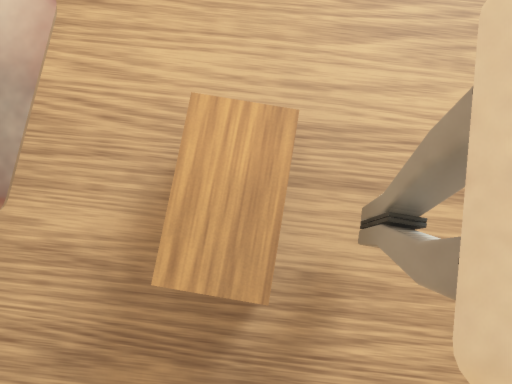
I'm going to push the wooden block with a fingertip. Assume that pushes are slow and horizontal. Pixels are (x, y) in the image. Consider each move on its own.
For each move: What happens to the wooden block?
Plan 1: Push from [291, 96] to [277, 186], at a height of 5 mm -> It slides, and turns clockwise by about 20° (seen from above).
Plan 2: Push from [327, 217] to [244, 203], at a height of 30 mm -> It slides along with almost no turn.
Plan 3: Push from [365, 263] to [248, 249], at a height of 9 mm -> It slides, and turns clockwise by about 15° (seen from above).
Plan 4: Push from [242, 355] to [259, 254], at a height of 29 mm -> It slides, and turns counterclockwise by about 10° (seen from above).
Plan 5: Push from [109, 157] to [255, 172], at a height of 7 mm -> It slides, and turns clockwise by about 25° (seen from above).
